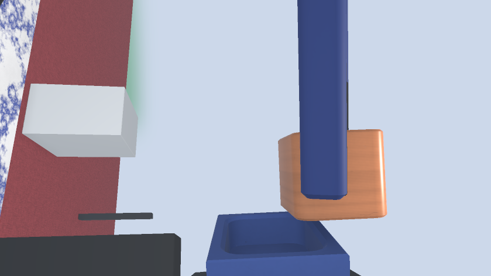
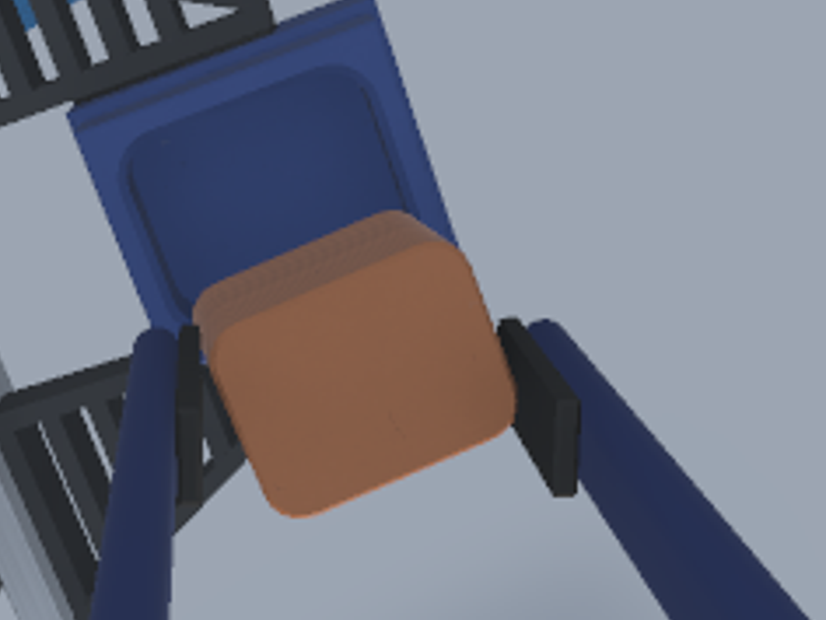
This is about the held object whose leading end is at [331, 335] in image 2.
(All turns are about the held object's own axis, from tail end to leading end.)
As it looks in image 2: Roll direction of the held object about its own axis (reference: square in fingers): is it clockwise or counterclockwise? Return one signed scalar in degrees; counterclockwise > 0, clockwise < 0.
21.4
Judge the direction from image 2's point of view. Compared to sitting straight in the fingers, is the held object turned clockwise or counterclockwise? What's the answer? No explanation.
counterclockwise
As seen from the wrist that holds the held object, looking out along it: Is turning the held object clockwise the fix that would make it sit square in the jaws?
yes
